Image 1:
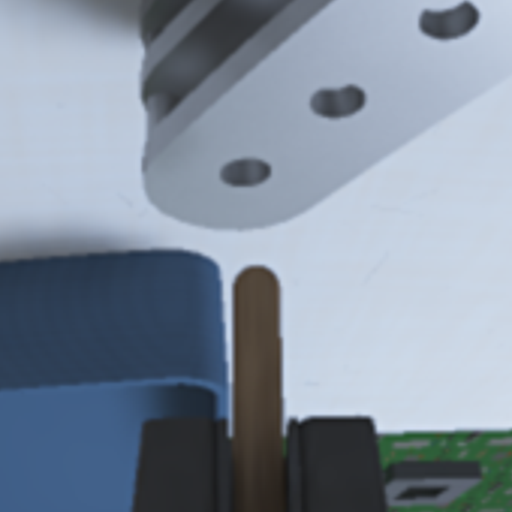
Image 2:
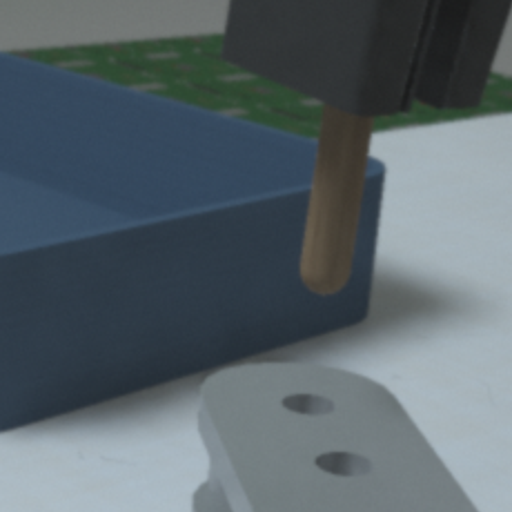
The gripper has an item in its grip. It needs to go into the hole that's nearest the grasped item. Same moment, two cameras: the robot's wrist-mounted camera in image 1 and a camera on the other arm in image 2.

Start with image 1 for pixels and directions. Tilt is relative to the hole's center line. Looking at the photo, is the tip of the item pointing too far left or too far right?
It's pointing too far right.
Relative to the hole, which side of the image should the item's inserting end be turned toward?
Left
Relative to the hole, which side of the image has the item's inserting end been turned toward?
Right
